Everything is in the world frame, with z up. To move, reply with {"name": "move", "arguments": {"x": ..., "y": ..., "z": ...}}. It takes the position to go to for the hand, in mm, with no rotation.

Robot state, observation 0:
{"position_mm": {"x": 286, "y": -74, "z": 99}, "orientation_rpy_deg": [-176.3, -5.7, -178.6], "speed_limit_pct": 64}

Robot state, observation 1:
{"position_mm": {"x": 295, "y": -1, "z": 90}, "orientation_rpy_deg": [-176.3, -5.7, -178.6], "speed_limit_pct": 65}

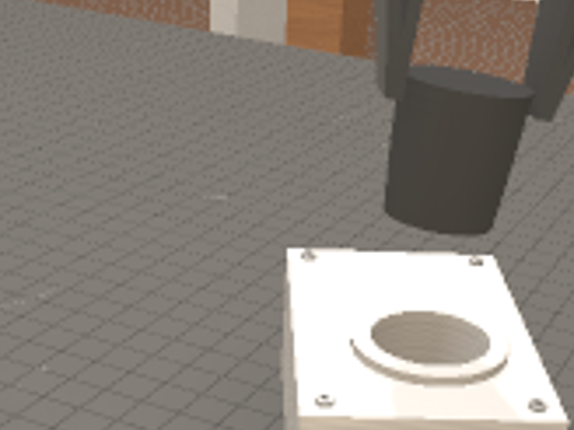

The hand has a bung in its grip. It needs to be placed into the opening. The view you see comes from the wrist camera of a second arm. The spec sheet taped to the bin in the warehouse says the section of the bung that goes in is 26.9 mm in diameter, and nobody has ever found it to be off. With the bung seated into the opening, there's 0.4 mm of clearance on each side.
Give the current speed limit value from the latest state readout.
65%
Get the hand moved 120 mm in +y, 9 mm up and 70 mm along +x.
{"name": "move", "arguments": {"x": 365, "y": 119, "z": 99}}
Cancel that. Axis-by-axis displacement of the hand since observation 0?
{"x": 9, "y": 73, "z": -9}
